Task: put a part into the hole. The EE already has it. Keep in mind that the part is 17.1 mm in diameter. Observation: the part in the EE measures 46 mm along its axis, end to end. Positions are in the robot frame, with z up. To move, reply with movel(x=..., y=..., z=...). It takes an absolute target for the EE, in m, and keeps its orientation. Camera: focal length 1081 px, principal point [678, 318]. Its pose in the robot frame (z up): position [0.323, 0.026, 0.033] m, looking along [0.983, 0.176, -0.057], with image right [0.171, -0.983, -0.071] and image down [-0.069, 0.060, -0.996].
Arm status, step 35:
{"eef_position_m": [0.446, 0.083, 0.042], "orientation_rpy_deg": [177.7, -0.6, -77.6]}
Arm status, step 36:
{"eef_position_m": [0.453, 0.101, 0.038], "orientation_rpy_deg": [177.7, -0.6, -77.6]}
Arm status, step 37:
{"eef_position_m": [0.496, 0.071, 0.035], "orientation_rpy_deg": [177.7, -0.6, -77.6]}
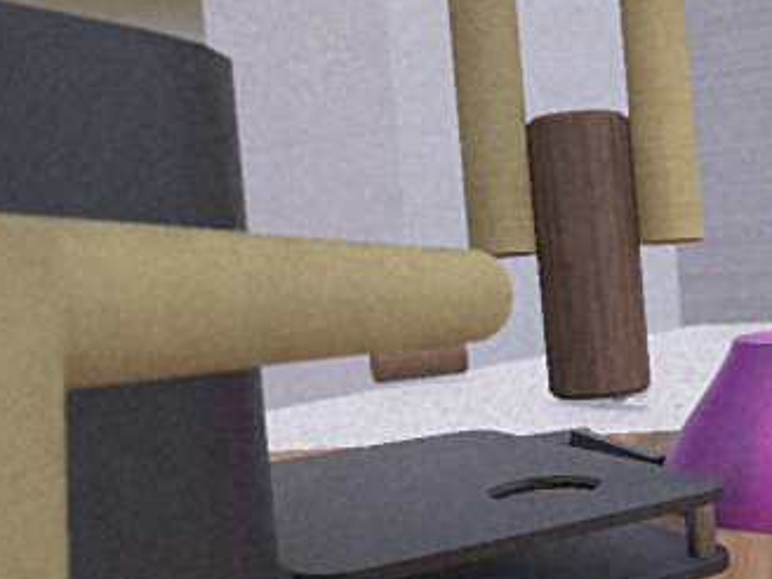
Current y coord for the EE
0.071 m

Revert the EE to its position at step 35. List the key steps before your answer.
Now at [0.496, 0.071, 0.035]
Move by [-0.050, 0.012, 0.007]
x: 0.496 - 0.050 = 0.446
y: 0.071 + 0.012 = 0.083
z: 0.035 + 0.007 = 0.042
Answer: movel(x=0.446, y=0.083, z=0.042)
